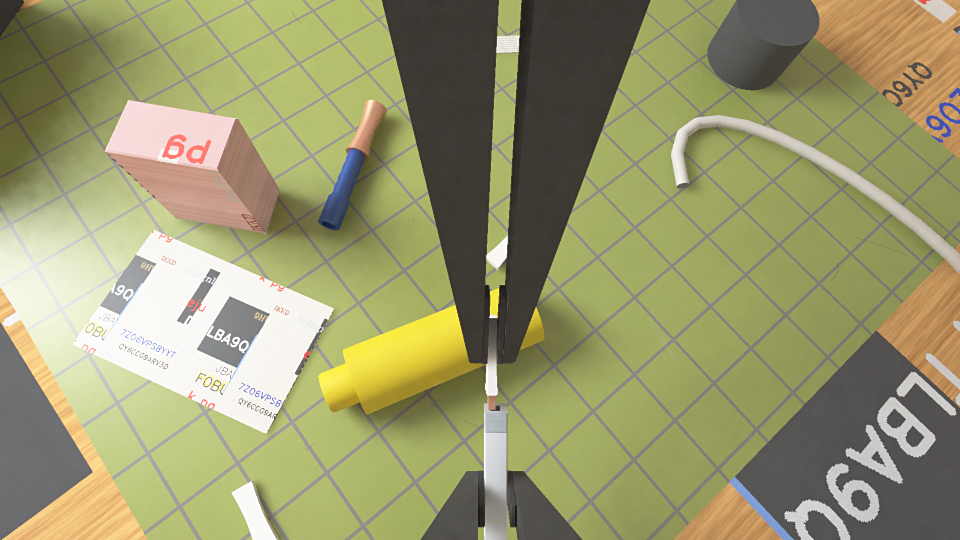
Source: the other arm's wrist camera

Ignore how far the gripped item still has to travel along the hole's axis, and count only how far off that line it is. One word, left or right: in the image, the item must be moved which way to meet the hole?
right

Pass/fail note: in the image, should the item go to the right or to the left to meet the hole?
To the right
